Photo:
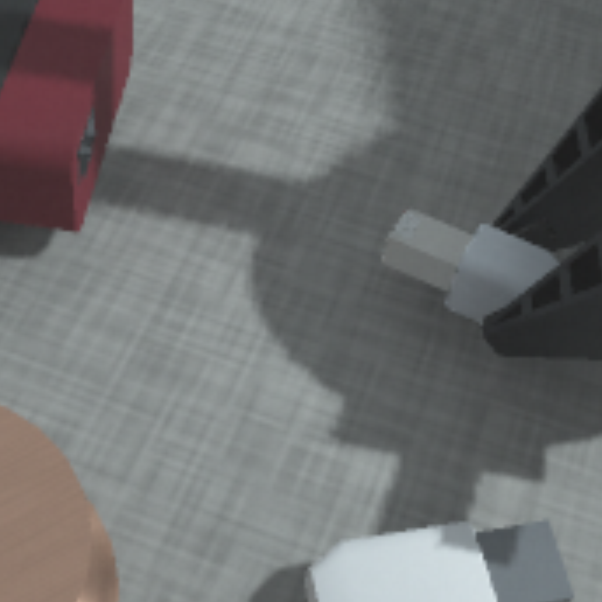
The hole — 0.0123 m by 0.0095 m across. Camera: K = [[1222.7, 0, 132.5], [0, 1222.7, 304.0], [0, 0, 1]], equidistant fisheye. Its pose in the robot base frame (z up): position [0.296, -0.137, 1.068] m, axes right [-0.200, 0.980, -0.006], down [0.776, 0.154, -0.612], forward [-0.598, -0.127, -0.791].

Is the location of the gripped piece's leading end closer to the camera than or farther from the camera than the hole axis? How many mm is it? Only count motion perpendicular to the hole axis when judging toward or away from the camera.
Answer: Hard to tell from this view: probably between 1 mm closer and 15 mm farther. I'd look again from closer, or from another side.
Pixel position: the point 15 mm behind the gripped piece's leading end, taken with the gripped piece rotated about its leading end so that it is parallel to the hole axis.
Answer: (467, 246)
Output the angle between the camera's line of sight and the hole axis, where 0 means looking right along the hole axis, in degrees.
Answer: 79.4
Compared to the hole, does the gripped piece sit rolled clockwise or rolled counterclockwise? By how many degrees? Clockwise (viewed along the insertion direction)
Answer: Can't tell exactly from this view: probably between 25.0° clockwise and 3.0° counterclockwise. I'd look again from closer, or from another side.
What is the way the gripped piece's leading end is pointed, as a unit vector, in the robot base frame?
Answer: [-0.32, -0.95, 0.00]
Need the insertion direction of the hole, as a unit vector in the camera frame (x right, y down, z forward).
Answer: [-0.98, -0.15, 0.13]
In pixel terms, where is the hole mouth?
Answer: (86, 143)
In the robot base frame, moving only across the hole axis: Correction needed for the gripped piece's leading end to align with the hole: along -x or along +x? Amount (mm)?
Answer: 0 mm
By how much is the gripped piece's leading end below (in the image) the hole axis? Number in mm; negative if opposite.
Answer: 9
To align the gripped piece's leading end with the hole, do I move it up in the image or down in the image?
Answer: up
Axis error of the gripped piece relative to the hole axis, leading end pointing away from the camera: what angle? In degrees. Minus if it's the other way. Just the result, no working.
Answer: 13.2
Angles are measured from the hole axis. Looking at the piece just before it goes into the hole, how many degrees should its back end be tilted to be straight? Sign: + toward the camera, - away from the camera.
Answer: -13.2°
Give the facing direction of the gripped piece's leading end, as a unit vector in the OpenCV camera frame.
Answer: [-0.86, -0.40, 0.31]
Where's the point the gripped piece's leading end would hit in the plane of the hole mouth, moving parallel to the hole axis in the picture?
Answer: (88, 188)
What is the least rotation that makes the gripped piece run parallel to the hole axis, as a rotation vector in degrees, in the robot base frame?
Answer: [0, 0, 19]
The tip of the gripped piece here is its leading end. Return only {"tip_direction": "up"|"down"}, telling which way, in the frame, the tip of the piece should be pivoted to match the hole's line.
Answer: {"tip_direction": "down"}
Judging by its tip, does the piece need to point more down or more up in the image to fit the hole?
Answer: down
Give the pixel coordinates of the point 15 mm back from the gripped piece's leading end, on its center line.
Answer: (462, 264)
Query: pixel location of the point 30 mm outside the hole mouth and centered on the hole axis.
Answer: (239, 165)
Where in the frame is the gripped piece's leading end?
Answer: (393, 234)
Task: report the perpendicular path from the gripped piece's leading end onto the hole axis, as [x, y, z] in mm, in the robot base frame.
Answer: [-0.3, 0.0, 12.5]
